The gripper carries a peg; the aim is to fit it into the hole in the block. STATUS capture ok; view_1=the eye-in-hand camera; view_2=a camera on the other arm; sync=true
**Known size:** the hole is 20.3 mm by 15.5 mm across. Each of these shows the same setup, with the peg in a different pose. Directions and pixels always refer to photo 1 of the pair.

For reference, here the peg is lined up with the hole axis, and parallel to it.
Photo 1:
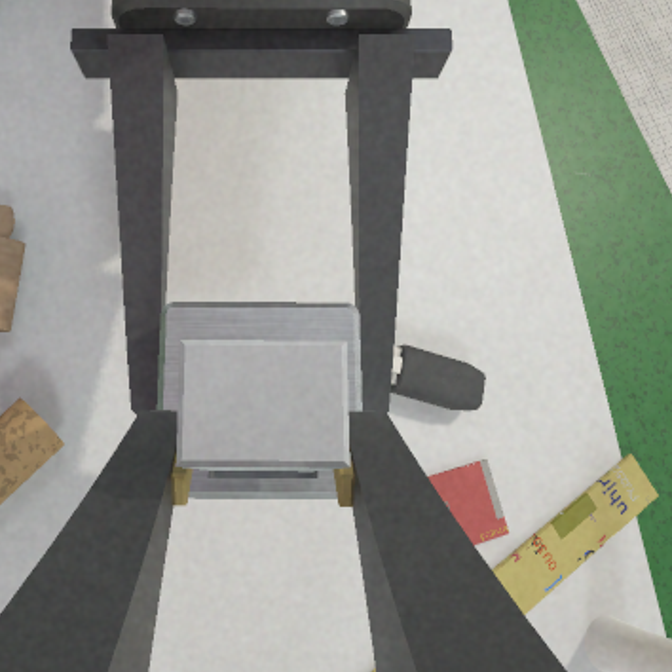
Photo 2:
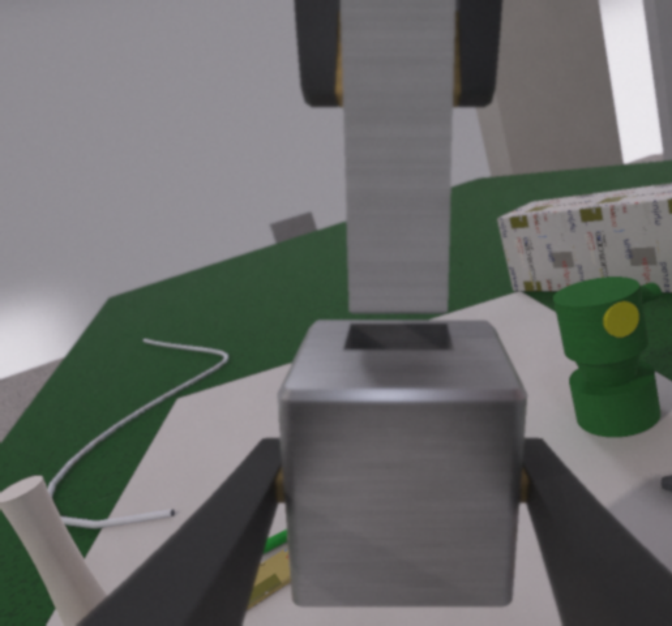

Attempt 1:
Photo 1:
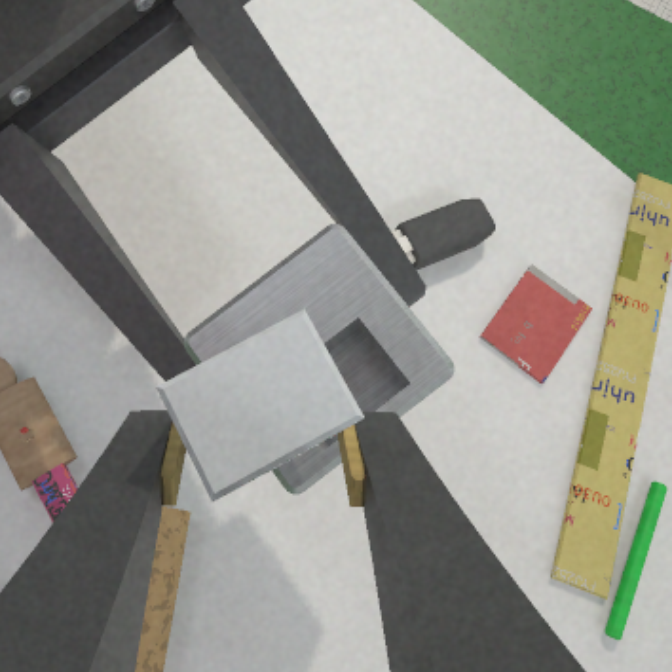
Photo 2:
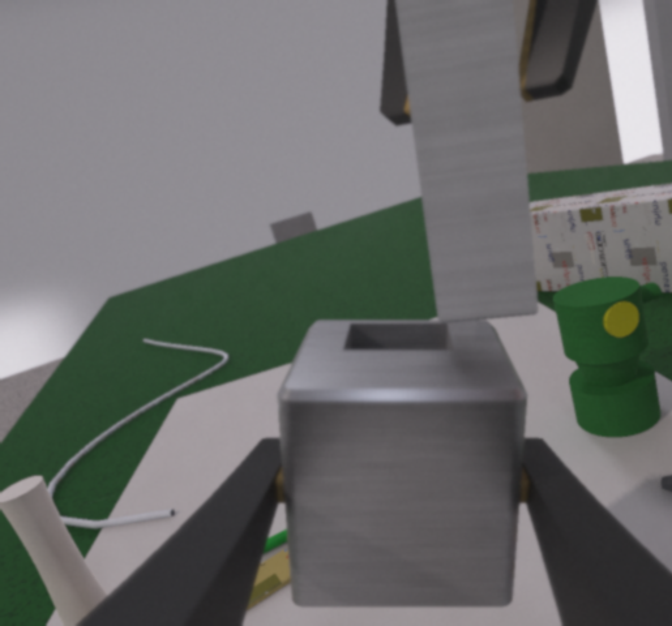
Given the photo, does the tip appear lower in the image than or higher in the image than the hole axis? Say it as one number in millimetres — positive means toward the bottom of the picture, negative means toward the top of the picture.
9.1
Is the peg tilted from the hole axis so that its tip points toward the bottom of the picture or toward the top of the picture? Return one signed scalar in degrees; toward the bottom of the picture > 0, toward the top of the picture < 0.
4
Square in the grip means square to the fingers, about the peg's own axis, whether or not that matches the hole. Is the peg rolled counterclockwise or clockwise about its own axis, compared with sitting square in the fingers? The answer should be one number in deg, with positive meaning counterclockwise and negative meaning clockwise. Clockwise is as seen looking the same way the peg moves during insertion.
28
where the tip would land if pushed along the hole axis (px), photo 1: (265, 432)
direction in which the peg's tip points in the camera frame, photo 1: [0.01, 0.28, 0.96]

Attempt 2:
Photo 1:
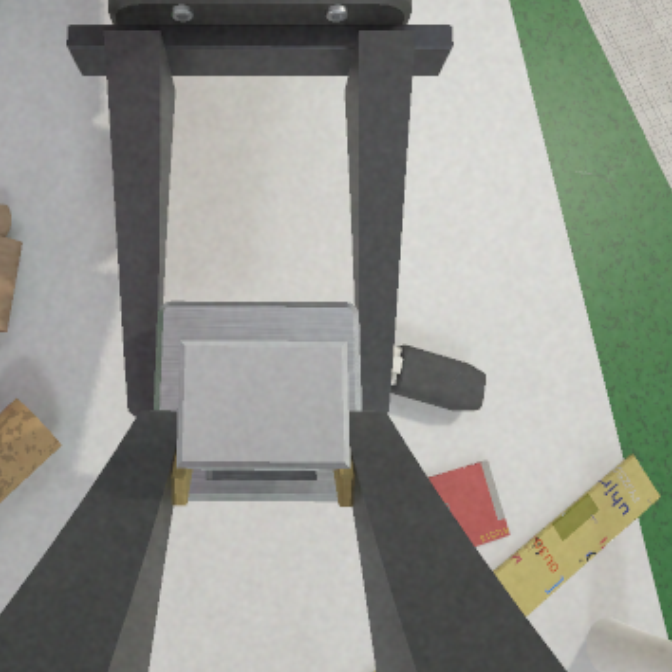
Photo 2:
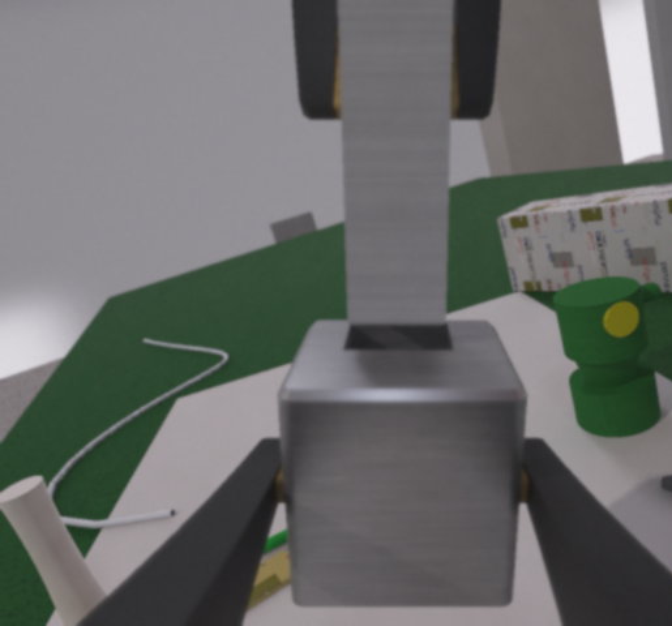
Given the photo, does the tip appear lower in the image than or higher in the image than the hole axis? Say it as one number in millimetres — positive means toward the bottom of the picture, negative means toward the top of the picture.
-0.5
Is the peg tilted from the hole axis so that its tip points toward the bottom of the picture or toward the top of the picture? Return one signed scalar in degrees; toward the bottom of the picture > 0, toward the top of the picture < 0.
0
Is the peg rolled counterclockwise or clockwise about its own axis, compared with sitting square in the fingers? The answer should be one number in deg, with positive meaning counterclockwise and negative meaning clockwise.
0
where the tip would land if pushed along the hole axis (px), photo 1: (262, 434)
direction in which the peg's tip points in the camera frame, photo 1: [0.01, 0.28, 0.96]

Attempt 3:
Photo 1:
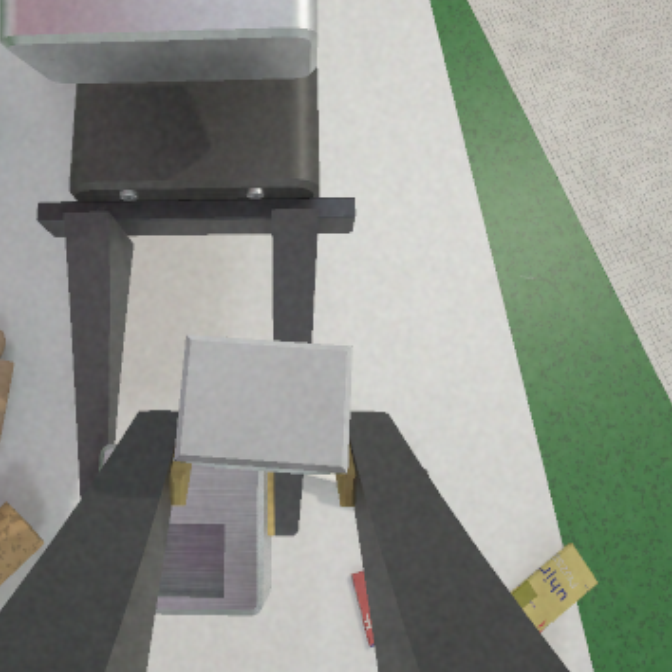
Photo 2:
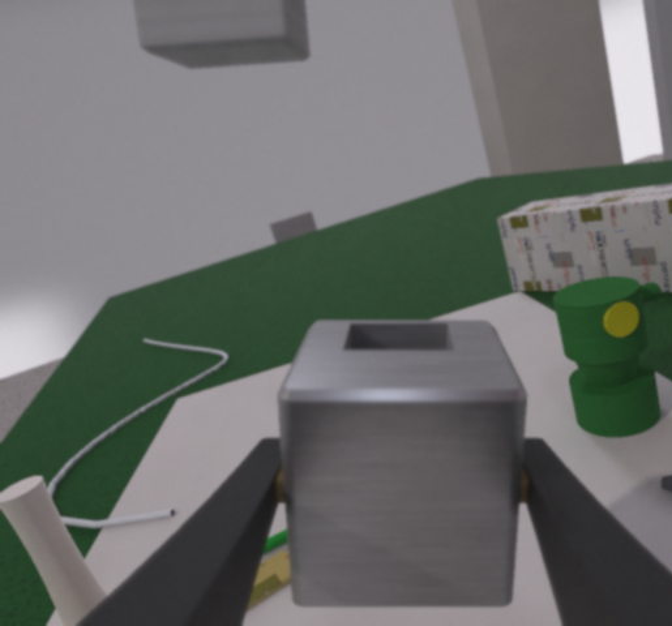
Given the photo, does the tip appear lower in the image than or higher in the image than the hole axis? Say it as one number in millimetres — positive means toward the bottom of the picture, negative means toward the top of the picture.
-23.6
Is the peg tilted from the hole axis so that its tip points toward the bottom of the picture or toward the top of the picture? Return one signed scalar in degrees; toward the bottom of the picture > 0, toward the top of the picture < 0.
-3
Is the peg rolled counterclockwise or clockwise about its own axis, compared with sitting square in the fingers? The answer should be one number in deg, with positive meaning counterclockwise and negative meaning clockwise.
-4
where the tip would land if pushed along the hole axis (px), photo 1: (274, 452)
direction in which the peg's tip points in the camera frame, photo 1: [0.01, 0.28, 0.96]

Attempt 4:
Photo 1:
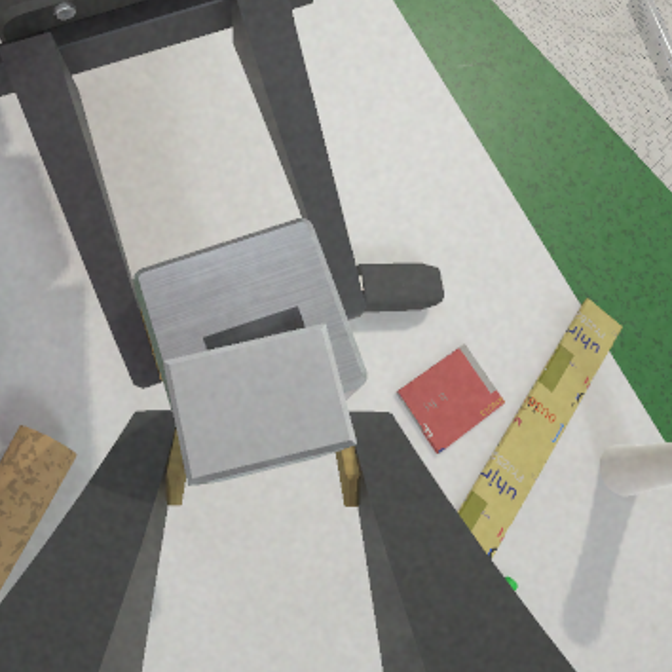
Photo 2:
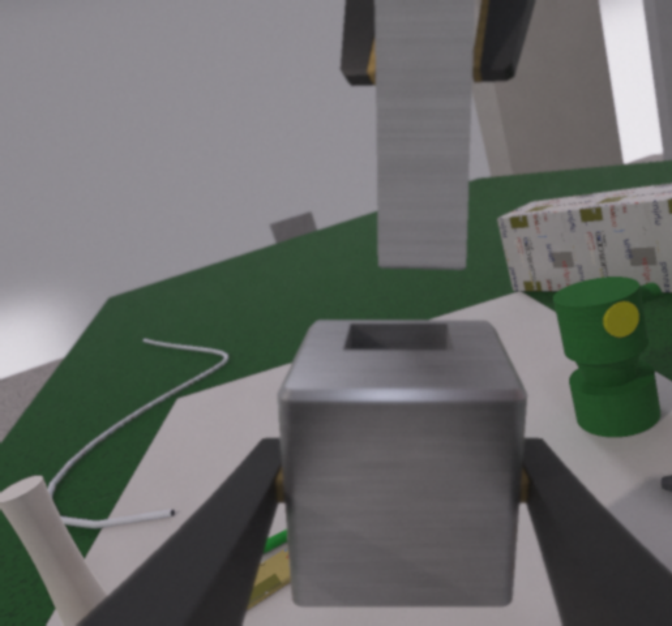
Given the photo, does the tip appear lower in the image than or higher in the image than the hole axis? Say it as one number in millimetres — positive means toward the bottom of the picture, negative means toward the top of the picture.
15.2
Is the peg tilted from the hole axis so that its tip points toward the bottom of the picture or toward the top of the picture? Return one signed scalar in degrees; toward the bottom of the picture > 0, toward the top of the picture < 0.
0
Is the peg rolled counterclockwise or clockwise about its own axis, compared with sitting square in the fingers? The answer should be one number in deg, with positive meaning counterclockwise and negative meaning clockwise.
13
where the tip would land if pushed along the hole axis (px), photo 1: (260, 436)
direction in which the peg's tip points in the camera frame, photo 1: [0.01, 0.28, 0.96]
